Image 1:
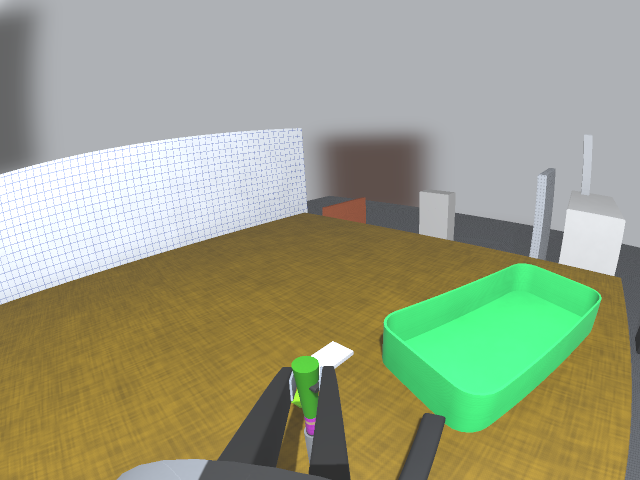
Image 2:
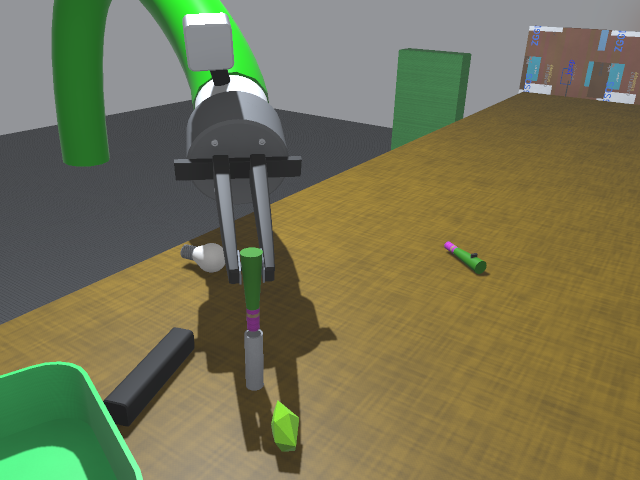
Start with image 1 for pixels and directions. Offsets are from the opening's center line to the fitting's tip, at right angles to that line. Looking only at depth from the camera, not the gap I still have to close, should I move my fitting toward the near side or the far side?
Toward the far side.
